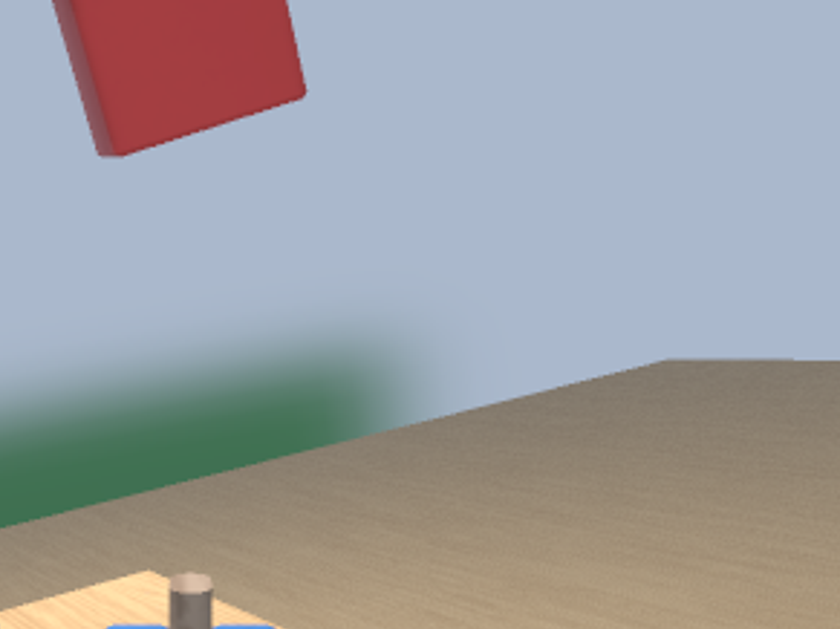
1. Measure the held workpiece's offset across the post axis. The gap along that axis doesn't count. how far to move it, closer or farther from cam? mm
closer, 1.6 mm
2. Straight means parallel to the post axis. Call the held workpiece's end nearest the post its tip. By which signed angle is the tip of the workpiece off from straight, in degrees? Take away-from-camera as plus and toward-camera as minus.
+6°
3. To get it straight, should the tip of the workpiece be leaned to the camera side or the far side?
Lean it 6° to the camera side.
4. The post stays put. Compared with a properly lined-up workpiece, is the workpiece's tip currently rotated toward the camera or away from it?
The tip is rotated 6° away from the camera.
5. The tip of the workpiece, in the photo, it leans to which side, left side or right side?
right
